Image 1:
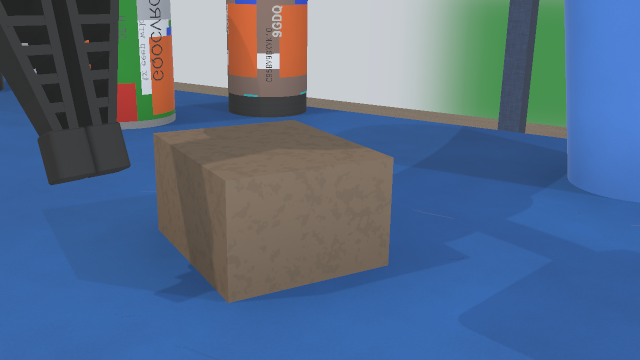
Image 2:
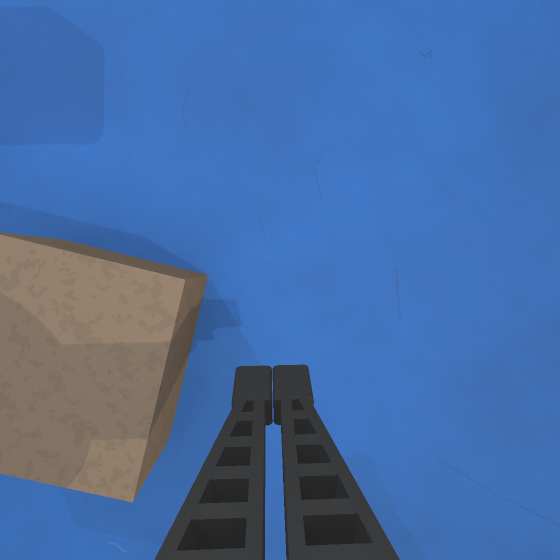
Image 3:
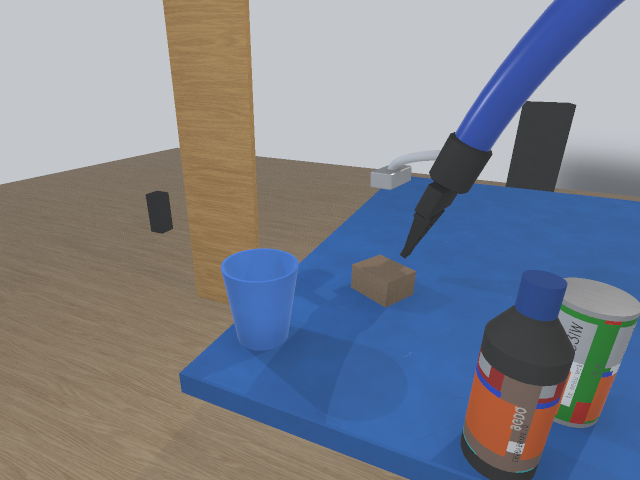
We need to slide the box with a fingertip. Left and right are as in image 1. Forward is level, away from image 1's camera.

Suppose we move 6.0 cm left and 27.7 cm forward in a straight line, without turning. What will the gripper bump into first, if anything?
The can
